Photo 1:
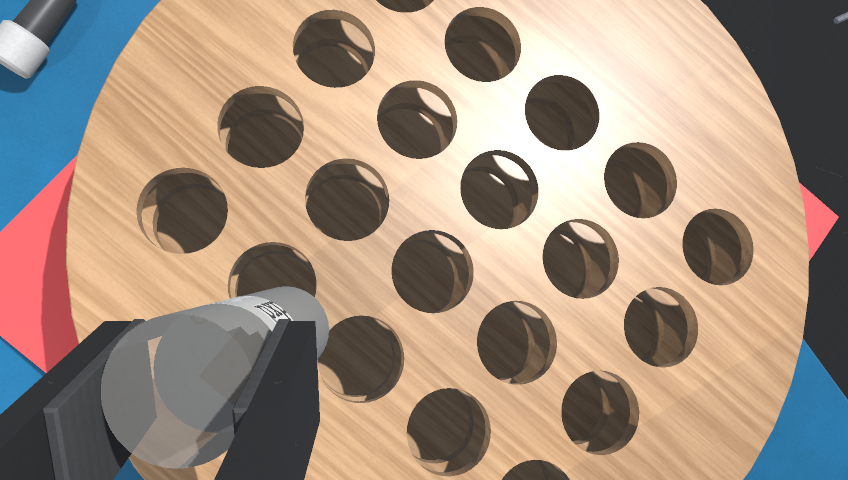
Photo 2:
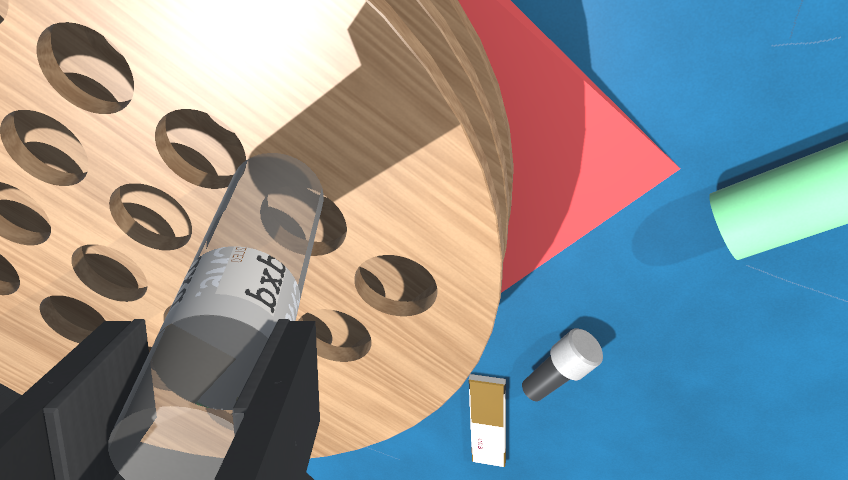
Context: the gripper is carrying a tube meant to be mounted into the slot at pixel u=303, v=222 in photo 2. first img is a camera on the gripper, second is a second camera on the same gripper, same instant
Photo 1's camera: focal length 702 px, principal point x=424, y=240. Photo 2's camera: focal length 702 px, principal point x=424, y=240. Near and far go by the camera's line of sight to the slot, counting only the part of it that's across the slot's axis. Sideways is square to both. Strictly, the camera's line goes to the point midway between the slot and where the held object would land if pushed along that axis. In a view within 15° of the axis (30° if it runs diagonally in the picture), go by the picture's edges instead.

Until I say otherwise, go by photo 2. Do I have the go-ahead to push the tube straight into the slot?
No. Swing the tube's rear end 5 deg left and 11 deg away from the camera, pivoting on its tip. Move the tube 10.3 mm right and 10.0 mm away from the camera. Then slide it straight in.
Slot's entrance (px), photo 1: x=272, y=285
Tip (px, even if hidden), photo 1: x=286, y=329
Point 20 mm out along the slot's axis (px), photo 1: x=269, y=279
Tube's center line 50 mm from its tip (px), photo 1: x=243, y=353
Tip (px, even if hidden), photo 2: x=278, y=192
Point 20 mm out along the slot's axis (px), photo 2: x=282, y=266
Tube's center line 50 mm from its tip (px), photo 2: x=239, y=302
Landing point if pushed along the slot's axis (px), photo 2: x=282, y=184
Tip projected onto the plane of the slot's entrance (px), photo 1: x=286, y=329
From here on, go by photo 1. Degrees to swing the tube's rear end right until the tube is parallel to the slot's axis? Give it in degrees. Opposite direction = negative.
9
